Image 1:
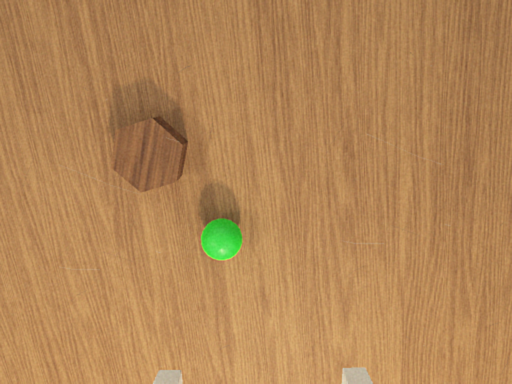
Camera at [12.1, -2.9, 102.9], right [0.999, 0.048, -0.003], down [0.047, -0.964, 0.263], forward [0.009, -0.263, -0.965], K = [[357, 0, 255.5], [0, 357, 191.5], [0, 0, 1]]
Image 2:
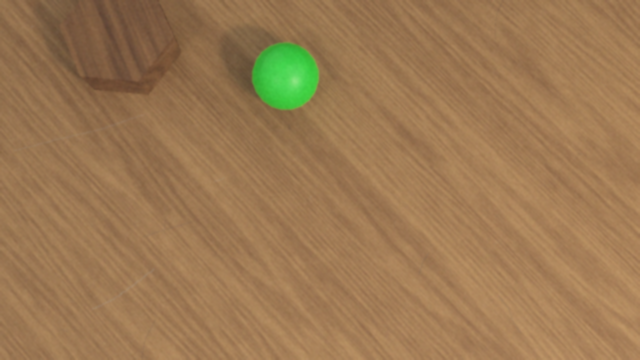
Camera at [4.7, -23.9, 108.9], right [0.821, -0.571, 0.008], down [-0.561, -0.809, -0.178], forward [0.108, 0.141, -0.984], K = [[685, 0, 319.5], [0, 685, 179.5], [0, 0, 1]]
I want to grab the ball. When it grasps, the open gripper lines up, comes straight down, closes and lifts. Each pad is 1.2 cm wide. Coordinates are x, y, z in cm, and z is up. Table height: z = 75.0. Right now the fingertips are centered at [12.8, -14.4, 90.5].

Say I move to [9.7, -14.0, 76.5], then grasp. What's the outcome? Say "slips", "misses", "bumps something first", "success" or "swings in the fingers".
success

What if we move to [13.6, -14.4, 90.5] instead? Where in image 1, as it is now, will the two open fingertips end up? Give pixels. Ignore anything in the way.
[200, 382] and [360, 380]

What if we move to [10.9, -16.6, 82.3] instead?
[178, 311] and [280, 309]

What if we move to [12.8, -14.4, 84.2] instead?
[204, 298] and [317, 296]
